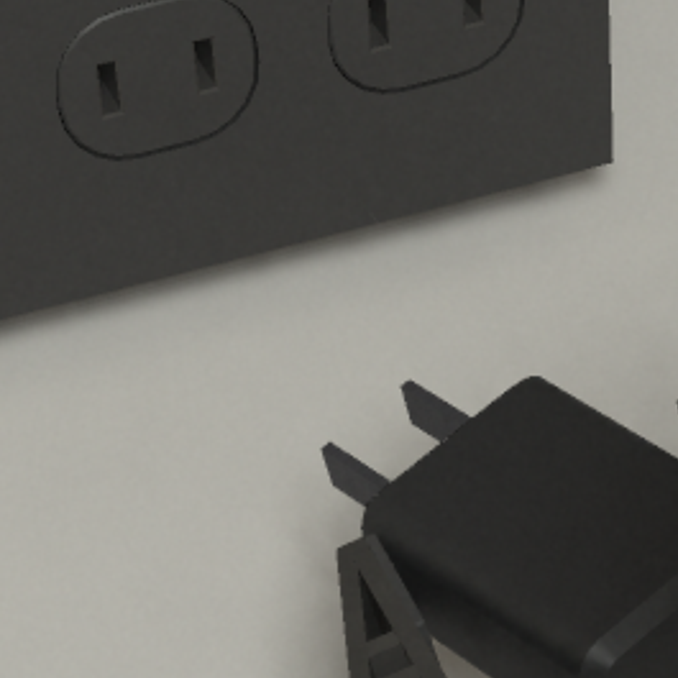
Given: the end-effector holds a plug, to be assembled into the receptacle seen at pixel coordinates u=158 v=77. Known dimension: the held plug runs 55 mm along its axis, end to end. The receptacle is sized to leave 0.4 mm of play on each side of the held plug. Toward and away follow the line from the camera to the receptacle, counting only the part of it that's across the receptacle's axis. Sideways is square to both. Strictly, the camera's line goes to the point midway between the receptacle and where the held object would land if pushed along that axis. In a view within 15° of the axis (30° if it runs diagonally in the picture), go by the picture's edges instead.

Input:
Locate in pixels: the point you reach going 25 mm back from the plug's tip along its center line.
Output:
x=511, y=522
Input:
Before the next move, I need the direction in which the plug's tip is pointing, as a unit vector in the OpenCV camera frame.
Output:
[-0.58, -0.45, 0.68]
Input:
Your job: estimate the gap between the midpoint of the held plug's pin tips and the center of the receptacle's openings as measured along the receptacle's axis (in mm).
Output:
52.0
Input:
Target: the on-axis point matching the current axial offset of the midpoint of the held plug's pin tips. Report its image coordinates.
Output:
x=287, y=279
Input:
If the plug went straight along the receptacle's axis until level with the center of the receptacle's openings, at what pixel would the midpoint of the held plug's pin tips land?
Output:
x=236, y=222
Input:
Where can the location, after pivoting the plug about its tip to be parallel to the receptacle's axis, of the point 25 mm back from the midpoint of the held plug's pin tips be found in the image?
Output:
x=443, y=547
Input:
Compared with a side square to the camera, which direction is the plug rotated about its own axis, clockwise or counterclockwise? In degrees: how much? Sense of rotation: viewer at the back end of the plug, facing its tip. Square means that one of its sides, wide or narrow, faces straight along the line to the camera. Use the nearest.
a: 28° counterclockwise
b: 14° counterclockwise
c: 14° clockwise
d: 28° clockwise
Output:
d
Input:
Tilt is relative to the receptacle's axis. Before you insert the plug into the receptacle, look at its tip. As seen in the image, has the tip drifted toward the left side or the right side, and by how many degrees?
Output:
The left side, 19 degrees
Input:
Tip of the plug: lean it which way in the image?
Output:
Right
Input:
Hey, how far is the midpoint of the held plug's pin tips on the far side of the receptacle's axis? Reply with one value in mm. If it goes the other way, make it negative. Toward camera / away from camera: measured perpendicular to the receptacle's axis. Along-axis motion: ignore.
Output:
24.9
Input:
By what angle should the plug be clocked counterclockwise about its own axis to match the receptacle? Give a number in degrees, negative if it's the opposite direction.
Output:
-12
